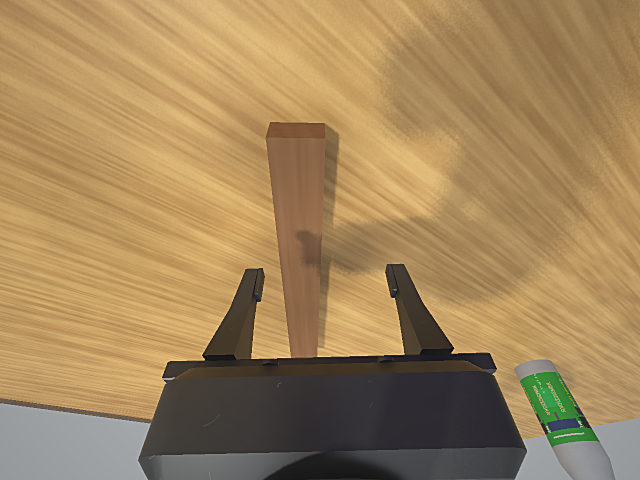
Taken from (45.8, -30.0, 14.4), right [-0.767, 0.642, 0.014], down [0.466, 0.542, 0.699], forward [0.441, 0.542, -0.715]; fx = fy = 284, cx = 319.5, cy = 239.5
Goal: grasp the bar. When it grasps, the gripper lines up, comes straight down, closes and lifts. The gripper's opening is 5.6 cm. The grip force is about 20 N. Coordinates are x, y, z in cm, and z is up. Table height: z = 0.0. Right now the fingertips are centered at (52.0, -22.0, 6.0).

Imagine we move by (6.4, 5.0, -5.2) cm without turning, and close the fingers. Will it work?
Yes

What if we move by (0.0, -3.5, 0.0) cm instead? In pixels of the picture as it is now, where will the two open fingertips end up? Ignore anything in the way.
(196, 228) and (338, 223)

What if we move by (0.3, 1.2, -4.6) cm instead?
(284, 223) and (377, 220)
